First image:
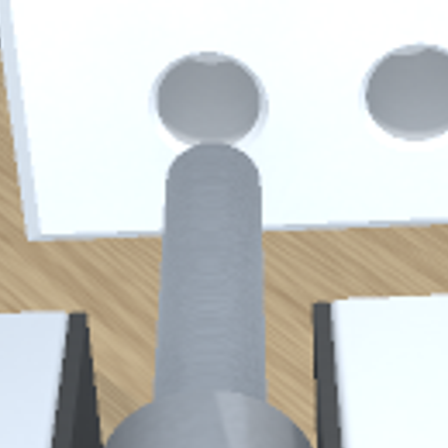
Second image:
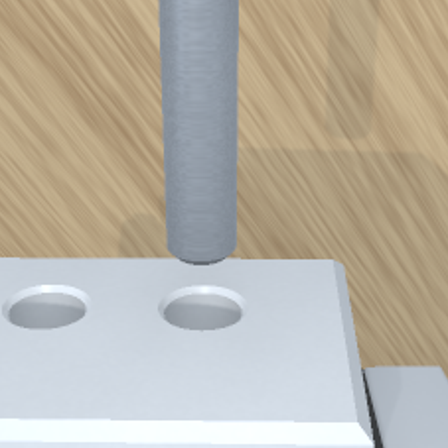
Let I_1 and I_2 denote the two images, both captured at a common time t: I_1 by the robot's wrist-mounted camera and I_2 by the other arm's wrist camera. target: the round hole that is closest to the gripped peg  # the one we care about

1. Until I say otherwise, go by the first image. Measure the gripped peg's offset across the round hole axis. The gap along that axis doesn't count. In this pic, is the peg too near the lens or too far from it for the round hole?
Too far
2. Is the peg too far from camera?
Yes
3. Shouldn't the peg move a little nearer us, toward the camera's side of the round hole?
Yes
